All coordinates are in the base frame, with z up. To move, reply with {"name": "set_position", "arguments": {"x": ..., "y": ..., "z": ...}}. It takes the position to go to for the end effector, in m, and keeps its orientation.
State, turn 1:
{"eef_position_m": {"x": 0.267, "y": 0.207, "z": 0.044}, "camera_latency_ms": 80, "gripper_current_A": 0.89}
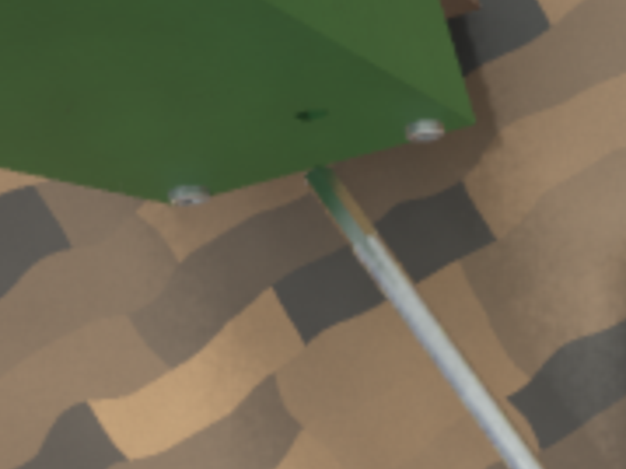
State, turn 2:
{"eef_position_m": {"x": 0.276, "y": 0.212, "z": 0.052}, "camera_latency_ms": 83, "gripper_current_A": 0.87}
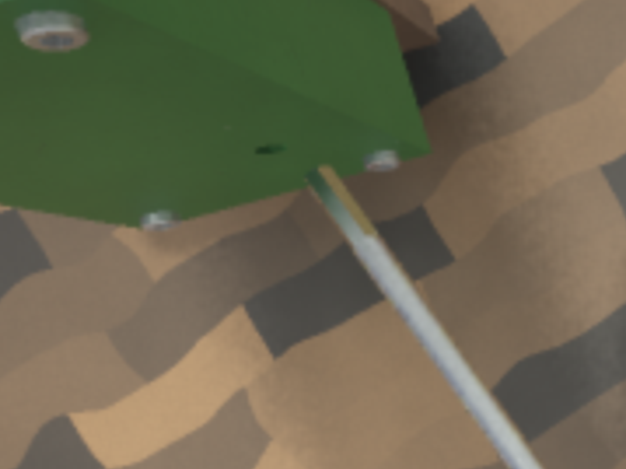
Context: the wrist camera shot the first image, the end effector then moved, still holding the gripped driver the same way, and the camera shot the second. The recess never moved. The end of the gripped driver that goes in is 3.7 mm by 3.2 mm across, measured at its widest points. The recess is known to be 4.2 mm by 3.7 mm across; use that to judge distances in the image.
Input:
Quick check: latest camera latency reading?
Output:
83 ms

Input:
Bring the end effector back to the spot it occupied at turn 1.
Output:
{"name": "set_position", "arguments": {"x": 0.267, "y": 0.207, "z": 0.044}}
